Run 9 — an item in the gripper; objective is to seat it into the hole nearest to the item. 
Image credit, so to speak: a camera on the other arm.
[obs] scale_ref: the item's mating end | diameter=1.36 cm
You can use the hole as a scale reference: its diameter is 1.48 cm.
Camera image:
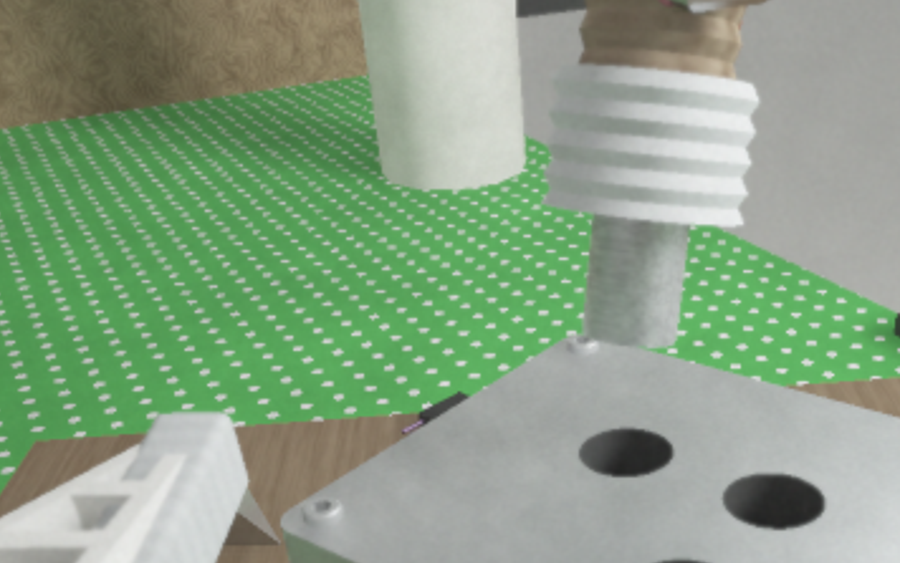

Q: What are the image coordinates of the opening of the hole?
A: (626, 451)
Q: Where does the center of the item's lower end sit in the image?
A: (628, 338)
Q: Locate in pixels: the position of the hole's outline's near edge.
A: (626, 477)
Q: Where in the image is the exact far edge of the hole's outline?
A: (625, 428)
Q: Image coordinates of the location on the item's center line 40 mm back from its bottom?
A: (660, 41)
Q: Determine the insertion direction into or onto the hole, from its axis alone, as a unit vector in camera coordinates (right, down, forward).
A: [0.03, 0.84, 0.54]
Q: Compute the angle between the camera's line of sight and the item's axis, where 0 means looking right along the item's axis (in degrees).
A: 80 degrees
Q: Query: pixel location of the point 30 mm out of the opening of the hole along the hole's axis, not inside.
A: (622, 269)
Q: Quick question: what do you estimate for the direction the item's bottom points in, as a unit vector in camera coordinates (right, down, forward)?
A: [-0.10, 0.95, 0.30]
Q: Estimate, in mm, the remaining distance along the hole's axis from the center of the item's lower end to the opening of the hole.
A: 20.5 mm
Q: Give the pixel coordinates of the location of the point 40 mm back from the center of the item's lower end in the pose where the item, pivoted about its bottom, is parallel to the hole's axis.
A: (623, 44)
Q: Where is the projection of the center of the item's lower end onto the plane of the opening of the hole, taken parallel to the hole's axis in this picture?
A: (630, 459)
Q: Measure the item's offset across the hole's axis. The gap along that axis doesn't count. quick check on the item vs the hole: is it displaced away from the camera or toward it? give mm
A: toward the camera, 2.3 mm
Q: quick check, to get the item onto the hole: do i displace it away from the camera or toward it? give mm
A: away from the camera, 2.3 mm
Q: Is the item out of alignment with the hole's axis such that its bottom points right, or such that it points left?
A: left
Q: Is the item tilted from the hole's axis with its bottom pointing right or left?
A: left
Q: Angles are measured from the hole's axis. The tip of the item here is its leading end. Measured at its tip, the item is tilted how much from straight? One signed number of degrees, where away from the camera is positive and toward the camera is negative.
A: -15°
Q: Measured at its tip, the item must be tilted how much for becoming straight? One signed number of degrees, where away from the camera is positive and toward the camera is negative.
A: +15°
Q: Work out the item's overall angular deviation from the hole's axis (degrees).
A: 17 degrees
